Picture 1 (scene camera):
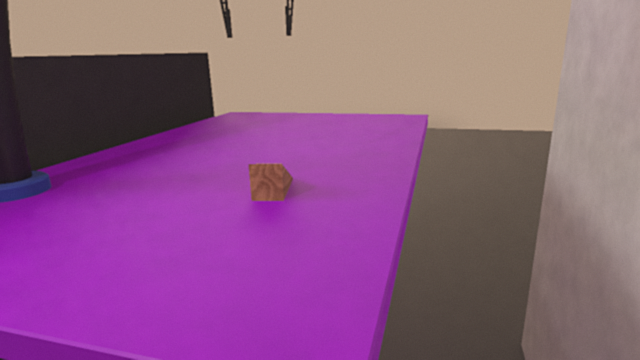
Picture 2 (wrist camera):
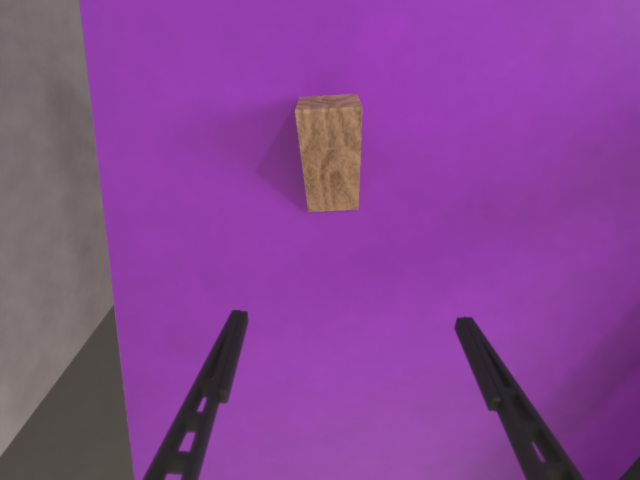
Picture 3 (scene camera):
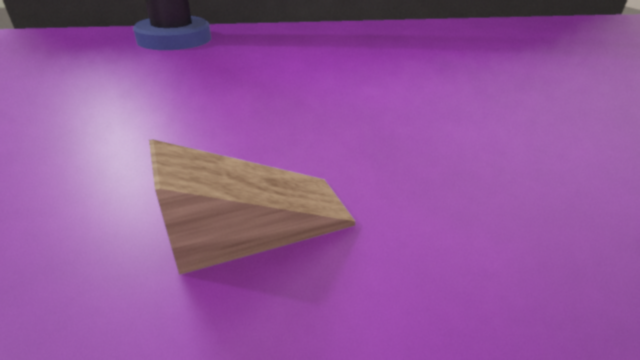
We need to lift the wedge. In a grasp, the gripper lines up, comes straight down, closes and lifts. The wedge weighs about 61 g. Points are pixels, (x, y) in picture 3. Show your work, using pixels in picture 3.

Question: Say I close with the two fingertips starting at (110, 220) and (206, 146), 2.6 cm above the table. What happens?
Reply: Way in: clear.
The fingers overlap it by 2.3 cm from their tips.
They only catch its edge, so the first finger pushes it aside.
Answer: A finger catches its edge, and pushes it aside.
